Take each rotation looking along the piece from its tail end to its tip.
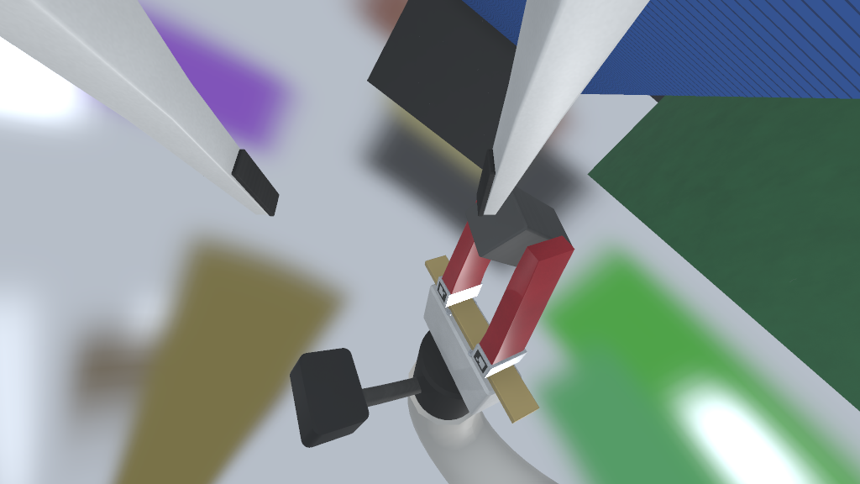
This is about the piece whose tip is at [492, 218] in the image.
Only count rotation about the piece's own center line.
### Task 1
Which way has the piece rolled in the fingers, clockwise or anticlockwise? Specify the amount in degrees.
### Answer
15° anticlockwise
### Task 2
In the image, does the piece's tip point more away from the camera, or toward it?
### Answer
toward
